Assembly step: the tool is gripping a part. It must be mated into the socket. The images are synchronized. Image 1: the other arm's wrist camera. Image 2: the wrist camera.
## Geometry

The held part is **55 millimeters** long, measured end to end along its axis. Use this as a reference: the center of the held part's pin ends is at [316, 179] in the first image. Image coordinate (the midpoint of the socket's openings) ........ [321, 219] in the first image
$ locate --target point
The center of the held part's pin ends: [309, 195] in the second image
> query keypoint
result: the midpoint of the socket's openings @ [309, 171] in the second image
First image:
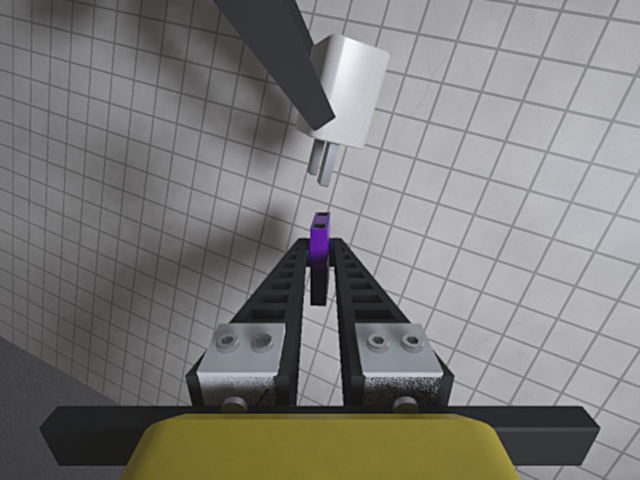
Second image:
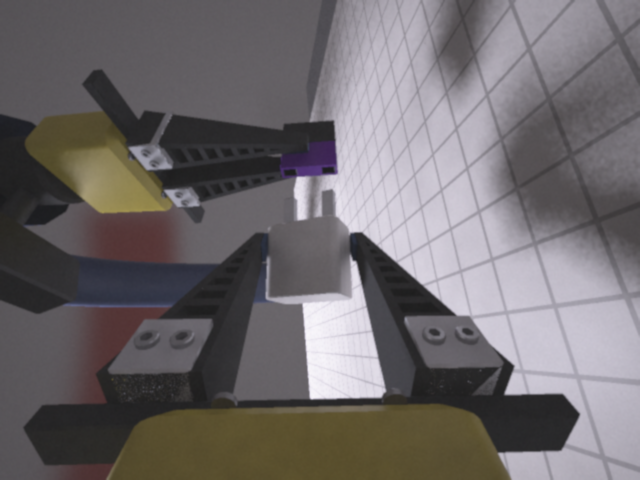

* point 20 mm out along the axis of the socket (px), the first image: [321, 178]
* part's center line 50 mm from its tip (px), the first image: [345, 63]
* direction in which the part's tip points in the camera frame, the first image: [-0.24, 0.91, 0.35]
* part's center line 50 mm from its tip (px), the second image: [309, 288]
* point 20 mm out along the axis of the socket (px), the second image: [309, 198]
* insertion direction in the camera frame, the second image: [-0.02, -0.84, 0.54]
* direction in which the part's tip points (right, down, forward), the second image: [-0.02, -0.95, 0.32]
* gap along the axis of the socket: 0.0198 m
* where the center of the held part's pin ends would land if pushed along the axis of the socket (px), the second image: [309, 168]
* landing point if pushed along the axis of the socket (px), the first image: [316, 219]
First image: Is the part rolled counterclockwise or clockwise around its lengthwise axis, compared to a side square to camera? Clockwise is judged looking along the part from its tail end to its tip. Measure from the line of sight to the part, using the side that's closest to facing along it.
counterclockwise
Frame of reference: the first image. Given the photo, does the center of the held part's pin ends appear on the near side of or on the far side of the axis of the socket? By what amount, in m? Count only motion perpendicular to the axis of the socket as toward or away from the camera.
far side, 0.0001 m
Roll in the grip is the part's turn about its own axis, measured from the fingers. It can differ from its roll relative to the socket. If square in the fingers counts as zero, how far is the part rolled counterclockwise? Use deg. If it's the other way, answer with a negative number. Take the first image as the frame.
24
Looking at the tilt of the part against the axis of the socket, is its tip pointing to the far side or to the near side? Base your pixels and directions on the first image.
far side
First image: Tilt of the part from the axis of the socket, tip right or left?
left
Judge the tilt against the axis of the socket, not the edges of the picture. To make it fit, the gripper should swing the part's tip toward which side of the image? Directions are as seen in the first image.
Right
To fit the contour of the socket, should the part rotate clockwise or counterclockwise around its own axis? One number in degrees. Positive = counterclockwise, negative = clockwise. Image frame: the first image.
-19
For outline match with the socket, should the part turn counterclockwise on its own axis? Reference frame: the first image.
no
